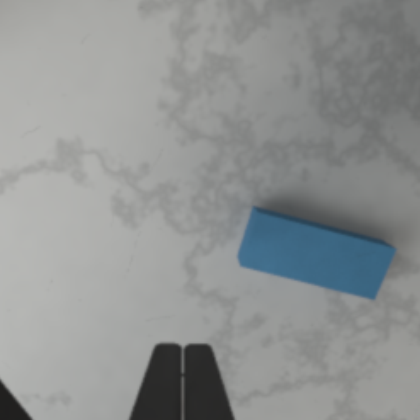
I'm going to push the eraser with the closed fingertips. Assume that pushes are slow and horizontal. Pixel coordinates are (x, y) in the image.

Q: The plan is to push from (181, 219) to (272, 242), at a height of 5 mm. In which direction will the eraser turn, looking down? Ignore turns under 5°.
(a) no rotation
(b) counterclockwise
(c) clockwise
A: a
